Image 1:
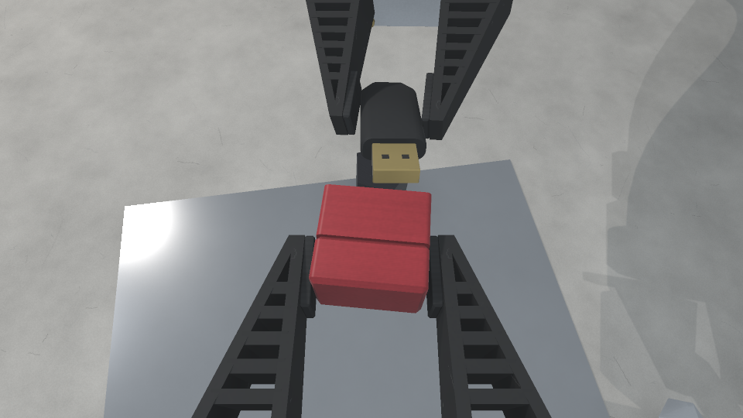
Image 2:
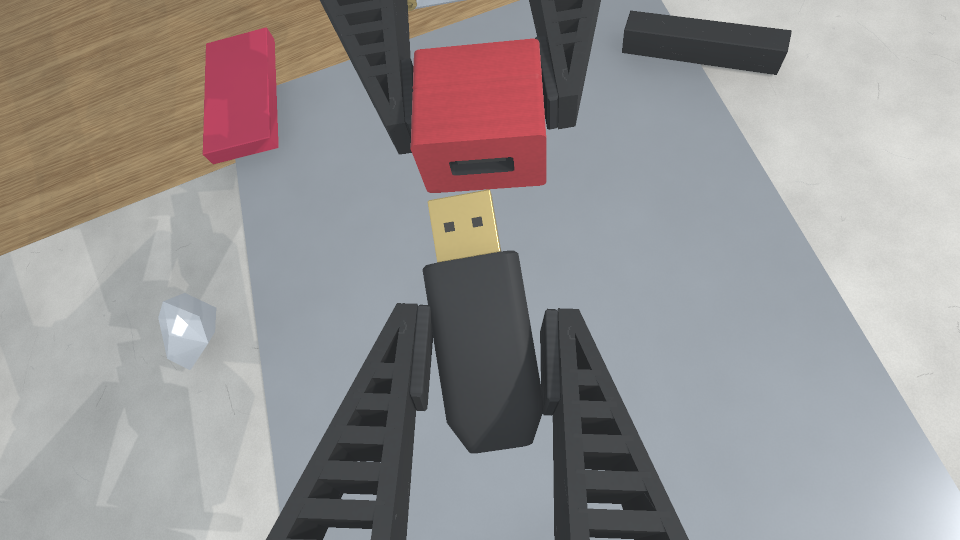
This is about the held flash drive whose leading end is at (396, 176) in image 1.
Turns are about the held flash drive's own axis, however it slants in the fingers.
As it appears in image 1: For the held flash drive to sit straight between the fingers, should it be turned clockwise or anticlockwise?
anticlockwise
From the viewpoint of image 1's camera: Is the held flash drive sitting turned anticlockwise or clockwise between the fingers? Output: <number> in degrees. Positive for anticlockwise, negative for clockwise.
-4
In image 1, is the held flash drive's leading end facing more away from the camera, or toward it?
toward
